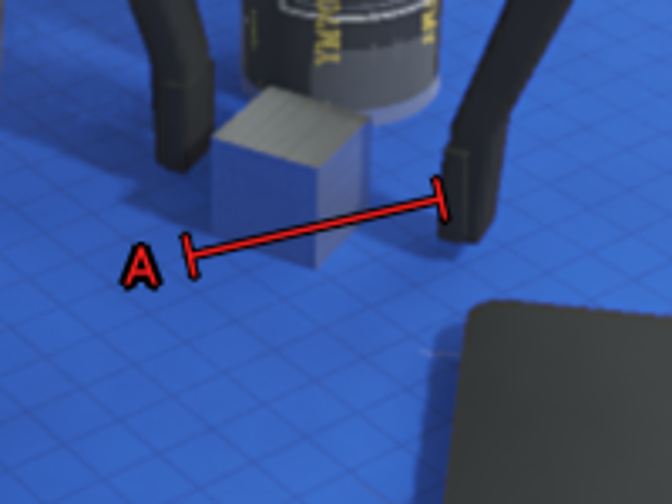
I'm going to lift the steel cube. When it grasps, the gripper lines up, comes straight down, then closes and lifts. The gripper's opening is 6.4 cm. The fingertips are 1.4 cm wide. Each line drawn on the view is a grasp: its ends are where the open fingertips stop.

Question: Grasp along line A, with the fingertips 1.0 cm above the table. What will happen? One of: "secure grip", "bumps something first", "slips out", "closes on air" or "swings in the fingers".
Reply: slips out
